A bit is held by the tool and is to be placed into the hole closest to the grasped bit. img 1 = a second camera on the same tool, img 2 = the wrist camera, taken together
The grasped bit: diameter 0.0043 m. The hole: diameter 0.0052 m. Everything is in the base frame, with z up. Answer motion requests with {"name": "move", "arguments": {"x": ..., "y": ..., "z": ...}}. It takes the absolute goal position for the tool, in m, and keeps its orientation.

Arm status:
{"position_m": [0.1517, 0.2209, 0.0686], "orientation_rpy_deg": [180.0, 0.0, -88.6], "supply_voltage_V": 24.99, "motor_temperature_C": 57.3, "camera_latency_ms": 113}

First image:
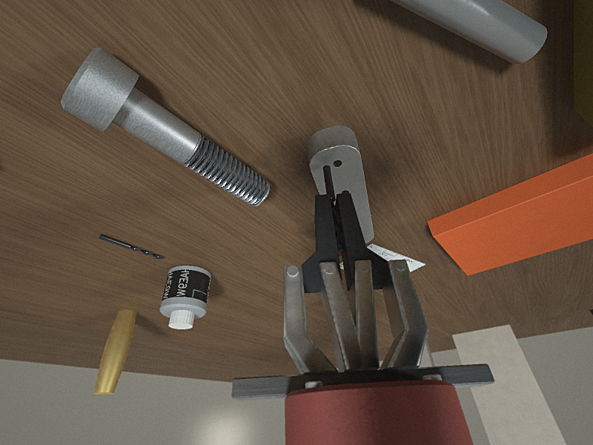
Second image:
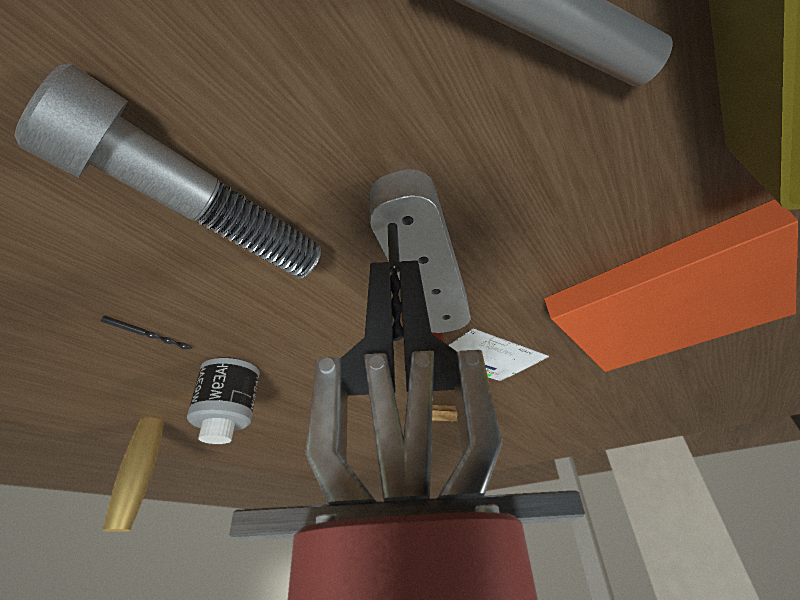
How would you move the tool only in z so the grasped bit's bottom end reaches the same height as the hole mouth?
{"name": "move", "arguments": {"x": 0.1517, "y": 0.2209, "z": 0.0661}}
